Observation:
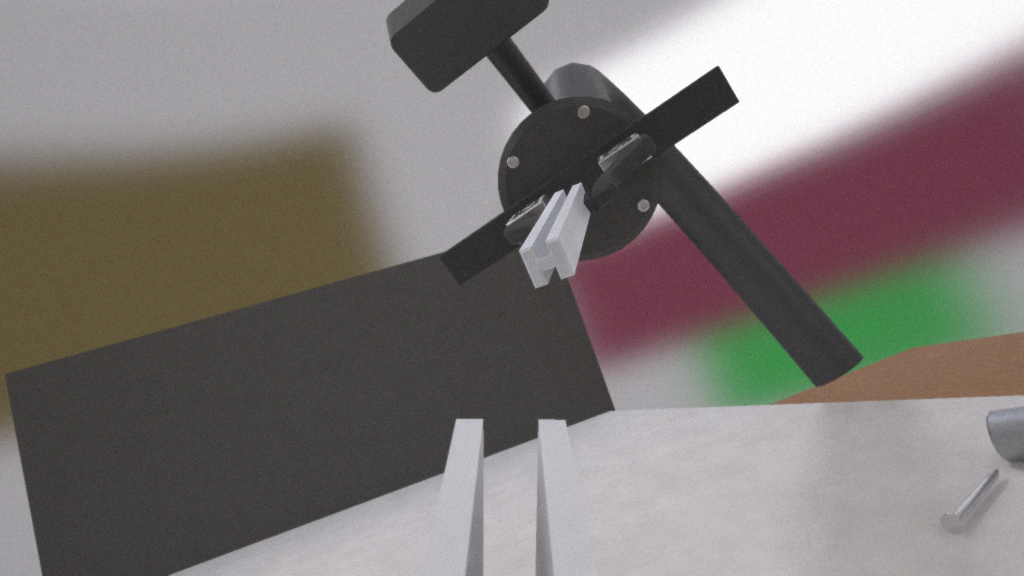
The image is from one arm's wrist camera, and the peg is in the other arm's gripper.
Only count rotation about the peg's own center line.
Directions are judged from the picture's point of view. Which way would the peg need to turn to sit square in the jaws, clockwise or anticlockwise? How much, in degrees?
Anticlockwise, 12 degrees
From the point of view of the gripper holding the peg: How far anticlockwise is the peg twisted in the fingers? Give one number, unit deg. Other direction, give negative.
12
